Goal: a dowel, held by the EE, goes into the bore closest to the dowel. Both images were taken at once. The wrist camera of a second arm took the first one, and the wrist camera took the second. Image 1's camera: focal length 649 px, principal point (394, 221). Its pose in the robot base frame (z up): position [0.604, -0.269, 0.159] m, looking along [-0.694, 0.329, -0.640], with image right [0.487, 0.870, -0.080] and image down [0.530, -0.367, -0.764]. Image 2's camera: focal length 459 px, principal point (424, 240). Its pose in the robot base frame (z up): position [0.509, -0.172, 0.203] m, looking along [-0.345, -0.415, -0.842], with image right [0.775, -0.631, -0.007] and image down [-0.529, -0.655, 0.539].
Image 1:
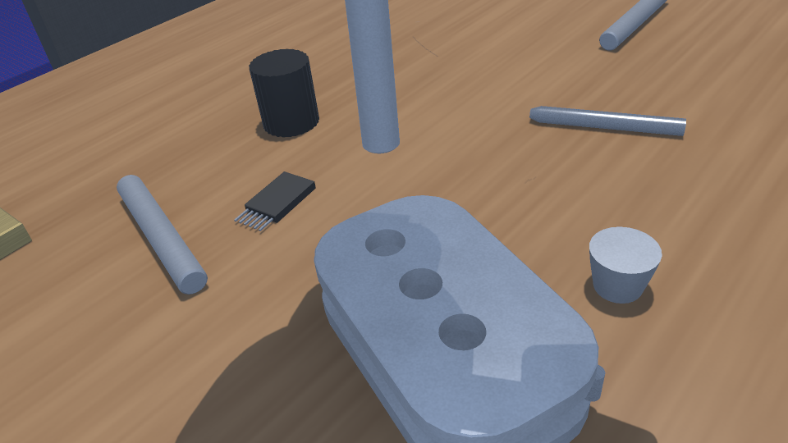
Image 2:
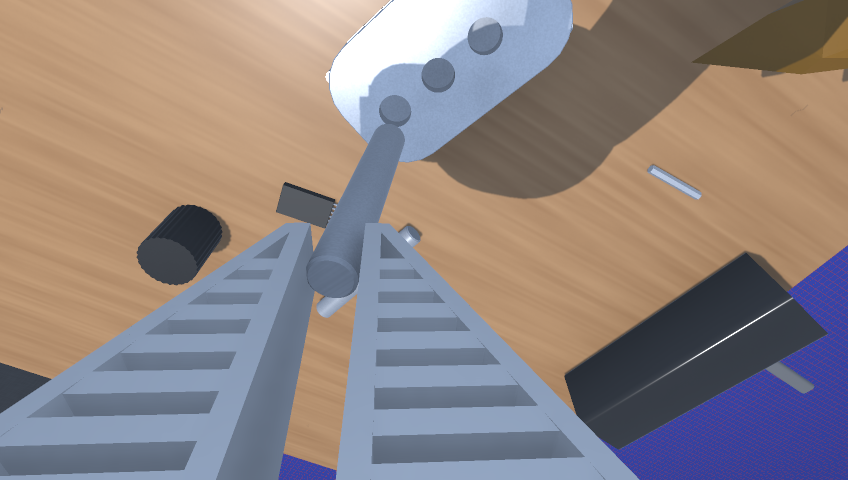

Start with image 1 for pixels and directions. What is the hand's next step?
Swing the dowel's back end 5 degrees closer to the camera, pivoting on its tip. Move the dowel 2.1 mm left and 0.9 mm farther from the camera. Then guide it straight in.
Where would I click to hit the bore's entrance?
(385, 242)
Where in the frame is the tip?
(381, 145)
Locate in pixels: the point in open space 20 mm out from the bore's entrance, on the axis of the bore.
(379, 191)
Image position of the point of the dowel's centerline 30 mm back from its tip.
(370, 40)
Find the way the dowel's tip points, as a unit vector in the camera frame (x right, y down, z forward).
[0.08, 0.81, 0.57]
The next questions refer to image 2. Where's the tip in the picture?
(389, 138)
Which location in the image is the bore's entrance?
(395, 111)
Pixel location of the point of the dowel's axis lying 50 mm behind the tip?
(356, 216)
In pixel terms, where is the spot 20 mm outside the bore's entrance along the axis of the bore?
(391, 128)
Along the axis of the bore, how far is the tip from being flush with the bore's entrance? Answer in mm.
36.5 mm
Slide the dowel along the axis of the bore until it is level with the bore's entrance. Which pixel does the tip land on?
(395, 105)
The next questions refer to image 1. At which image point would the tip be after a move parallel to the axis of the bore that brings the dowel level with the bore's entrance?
(392, 243)
